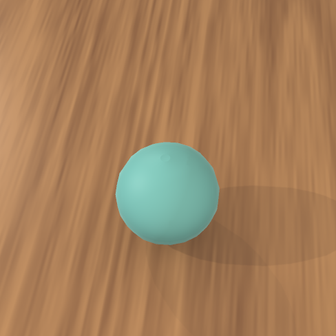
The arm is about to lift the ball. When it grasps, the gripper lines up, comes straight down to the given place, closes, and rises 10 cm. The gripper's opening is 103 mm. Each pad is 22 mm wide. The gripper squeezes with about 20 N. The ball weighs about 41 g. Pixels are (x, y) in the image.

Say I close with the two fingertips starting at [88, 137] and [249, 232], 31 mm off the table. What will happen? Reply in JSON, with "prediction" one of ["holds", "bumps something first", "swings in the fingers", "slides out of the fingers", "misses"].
{"prediction": "holds"}
